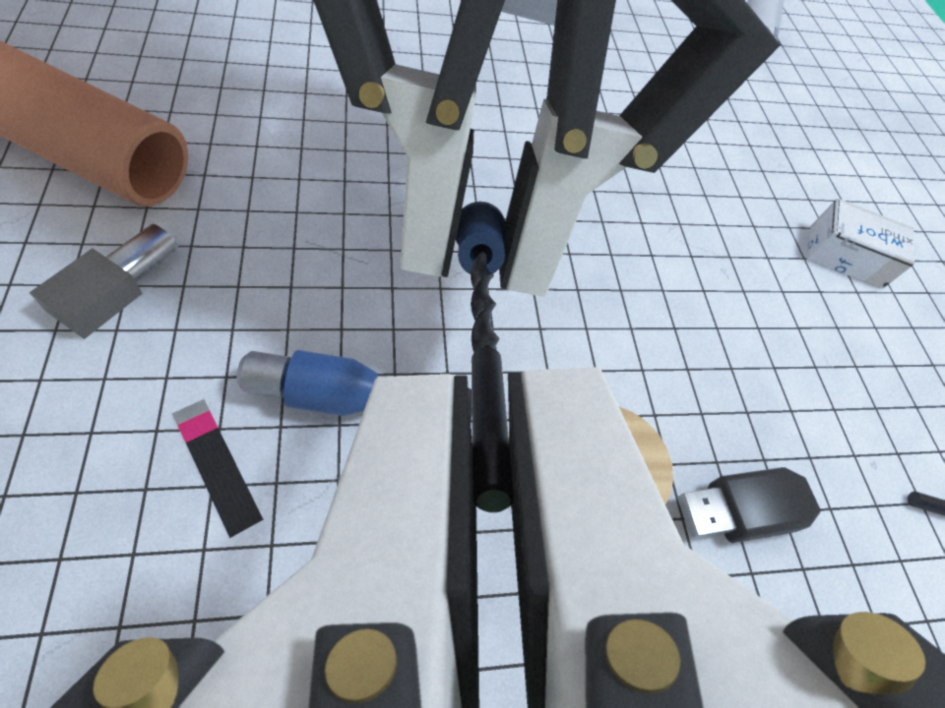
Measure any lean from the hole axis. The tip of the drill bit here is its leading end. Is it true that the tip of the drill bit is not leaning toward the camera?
No
